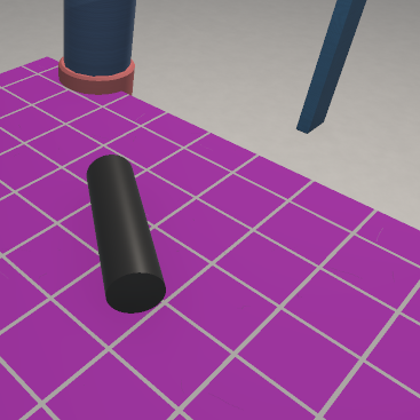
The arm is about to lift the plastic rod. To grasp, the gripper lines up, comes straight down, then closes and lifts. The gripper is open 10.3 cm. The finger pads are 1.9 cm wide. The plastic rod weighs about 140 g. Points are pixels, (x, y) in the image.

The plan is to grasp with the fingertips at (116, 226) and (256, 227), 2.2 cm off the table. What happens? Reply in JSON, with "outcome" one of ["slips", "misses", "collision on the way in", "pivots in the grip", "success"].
{"outcome": "collision on the way in"}
